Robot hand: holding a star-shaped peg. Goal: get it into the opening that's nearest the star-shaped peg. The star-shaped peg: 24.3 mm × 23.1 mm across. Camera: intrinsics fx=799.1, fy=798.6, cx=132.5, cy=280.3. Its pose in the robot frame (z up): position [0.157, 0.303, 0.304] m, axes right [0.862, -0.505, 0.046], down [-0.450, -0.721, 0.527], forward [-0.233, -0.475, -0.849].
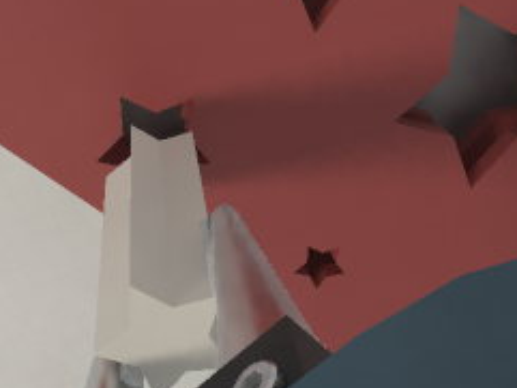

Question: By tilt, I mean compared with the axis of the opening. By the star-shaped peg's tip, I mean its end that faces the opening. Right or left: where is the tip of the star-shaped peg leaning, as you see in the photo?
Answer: right
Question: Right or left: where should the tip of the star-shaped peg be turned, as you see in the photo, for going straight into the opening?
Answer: left
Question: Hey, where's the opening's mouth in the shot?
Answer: (154, 145)
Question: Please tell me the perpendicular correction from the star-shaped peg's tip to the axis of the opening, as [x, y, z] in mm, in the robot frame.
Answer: [0.8, 0.4, 0.0]
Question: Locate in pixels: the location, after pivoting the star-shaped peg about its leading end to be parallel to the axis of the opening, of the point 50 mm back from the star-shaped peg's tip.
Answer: (174, 270)
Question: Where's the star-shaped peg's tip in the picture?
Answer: (156, 167)
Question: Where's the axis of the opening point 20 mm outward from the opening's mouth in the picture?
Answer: (160, 176)
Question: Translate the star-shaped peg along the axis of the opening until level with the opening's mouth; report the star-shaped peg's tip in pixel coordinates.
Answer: (152, 147)
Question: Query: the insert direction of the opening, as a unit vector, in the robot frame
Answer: [0.00, 0.00, -1.00]
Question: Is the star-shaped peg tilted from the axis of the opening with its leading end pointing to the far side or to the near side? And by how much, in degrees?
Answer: Far side, 1.4 degrees
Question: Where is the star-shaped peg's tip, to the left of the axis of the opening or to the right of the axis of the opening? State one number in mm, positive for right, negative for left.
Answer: -0.6
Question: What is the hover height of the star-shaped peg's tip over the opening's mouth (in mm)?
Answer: 12.8 mm
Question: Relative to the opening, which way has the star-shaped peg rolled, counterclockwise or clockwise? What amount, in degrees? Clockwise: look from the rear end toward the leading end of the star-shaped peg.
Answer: Clockwise, 4.3 degrees
